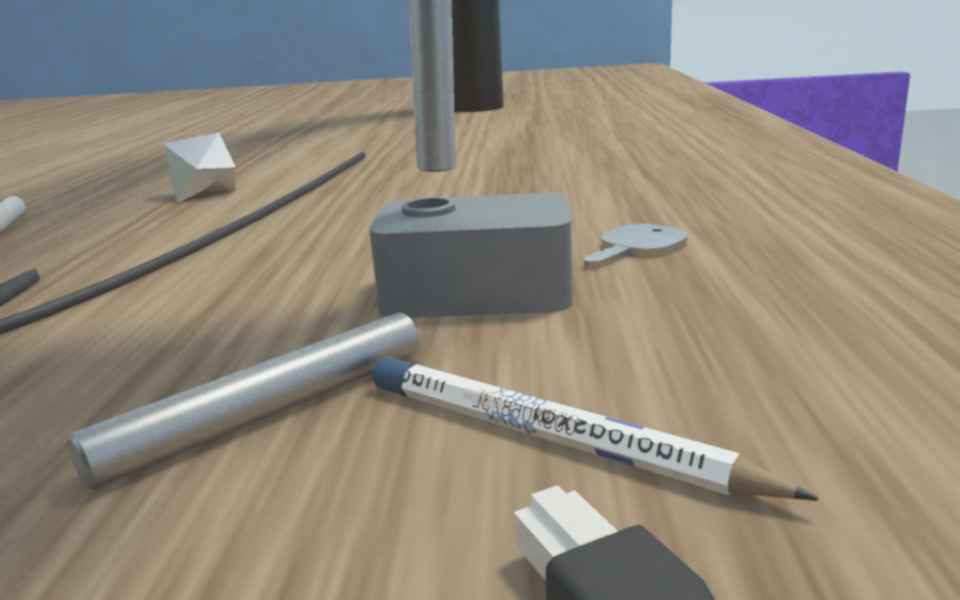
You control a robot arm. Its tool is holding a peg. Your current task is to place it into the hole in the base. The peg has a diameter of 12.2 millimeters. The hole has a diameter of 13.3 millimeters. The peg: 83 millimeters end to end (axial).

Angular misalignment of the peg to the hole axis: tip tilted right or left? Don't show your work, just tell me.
Left

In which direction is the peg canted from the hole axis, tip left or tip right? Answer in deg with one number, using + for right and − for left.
-3

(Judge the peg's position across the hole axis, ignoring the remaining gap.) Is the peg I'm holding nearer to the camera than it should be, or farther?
It's farther than it should be.

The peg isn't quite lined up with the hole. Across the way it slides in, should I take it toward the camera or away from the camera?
toward

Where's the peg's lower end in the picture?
(436, 168)

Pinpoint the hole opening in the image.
(428, 203)

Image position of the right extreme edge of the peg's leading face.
(452, 168)

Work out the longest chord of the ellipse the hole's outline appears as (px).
42 px

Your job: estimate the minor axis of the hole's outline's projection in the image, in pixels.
10 px

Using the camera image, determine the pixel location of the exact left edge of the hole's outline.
(407, 204)

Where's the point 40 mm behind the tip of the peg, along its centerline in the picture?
(431, 33)

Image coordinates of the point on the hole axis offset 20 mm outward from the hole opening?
(422, 139)

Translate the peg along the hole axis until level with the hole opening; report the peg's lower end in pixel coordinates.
(438, 200)

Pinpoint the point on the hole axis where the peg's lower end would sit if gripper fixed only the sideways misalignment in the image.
(425, 170)
